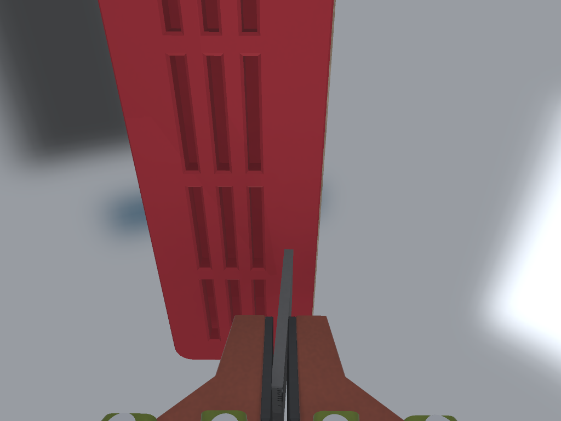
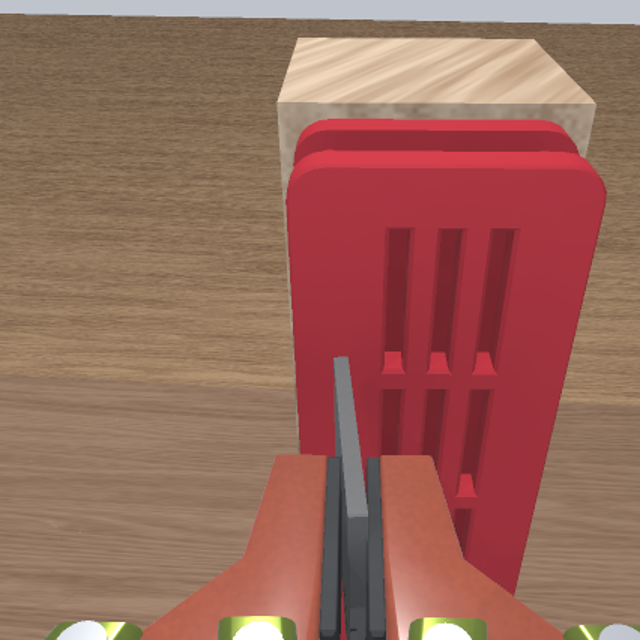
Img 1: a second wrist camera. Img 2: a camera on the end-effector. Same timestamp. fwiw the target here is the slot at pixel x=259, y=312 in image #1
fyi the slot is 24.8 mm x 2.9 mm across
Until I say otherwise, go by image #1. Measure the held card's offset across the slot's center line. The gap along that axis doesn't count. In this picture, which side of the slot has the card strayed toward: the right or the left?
It has strayed toward the right.

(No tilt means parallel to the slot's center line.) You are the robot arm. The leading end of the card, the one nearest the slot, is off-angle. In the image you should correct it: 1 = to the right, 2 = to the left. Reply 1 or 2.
2

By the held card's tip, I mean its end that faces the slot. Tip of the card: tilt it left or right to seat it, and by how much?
Left by 4.1°

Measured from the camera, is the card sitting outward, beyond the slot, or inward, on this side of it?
Inward

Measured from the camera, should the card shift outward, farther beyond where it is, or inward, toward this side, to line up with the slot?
Outward

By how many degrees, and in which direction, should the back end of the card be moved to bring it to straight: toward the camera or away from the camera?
9.5°, toward the camera

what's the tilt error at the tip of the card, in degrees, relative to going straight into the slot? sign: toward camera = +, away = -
+9.5°

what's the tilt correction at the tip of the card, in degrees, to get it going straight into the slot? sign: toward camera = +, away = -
-9.5°
